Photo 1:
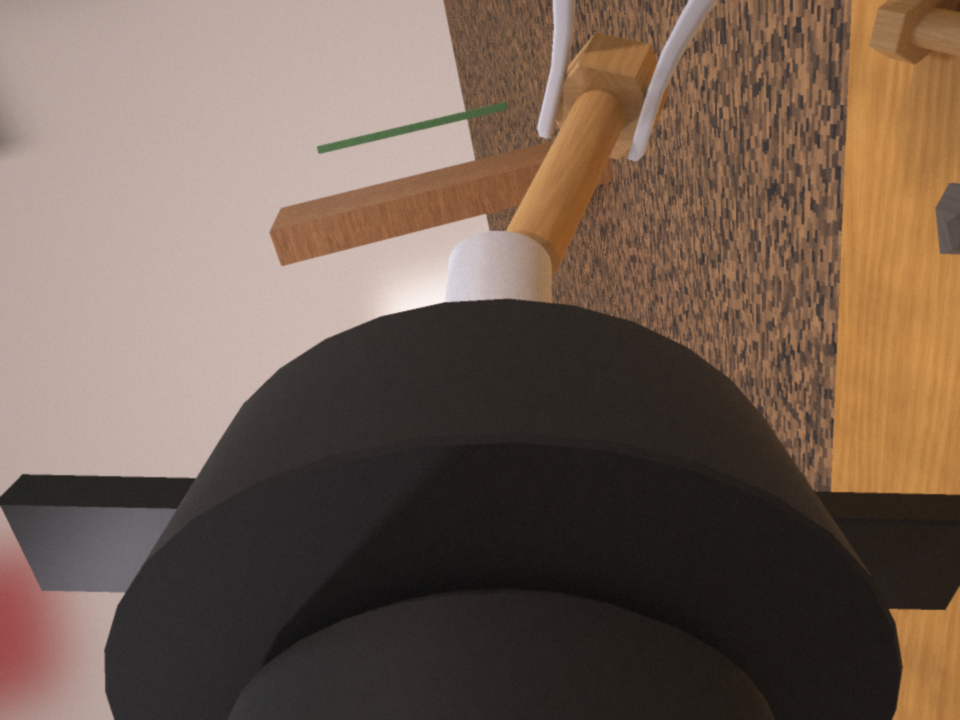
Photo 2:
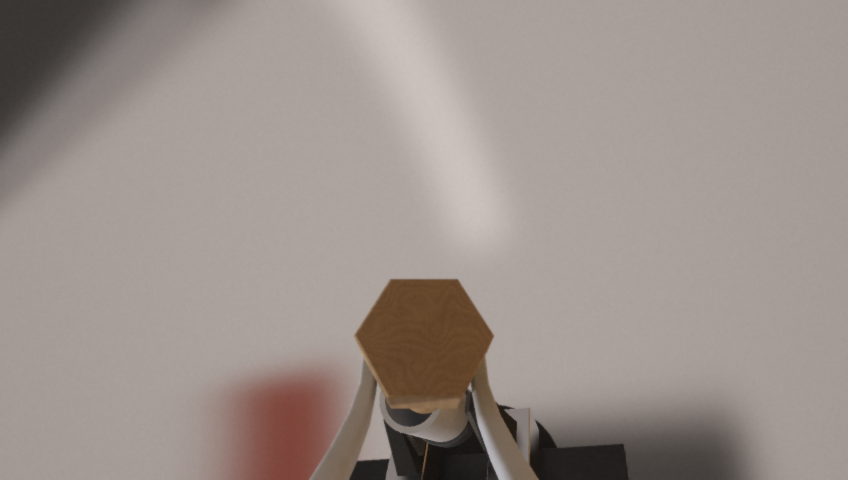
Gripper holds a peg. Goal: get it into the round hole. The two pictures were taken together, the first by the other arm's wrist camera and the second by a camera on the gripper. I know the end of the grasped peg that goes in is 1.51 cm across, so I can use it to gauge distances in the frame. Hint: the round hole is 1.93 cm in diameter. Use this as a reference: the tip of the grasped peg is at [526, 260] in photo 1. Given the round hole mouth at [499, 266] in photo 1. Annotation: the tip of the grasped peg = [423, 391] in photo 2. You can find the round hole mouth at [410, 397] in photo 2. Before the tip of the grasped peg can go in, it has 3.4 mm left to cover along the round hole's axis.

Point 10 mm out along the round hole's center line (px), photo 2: [399, 393]
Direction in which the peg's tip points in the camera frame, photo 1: [-0.39, 0.79, -0.48]
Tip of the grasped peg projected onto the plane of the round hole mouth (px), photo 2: [427, 393]
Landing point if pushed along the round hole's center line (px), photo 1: [526, 271]
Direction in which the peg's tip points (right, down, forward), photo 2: [0.00, 0.42, 0.91]
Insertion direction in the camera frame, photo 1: [-0.05, 0.85, -0.52]
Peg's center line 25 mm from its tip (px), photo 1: [561, 190]
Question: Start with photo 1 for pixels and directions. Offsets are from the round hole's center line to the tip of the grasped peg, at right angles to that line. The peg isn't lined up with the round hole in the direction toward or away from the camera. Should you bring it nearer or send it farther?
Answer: Nearer
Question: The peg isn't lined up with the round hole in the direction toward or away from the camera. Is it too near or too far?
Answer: Too far
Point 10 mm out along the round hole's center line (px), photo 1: [501, 234]
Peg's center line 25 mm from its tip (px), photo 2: [423, 377]
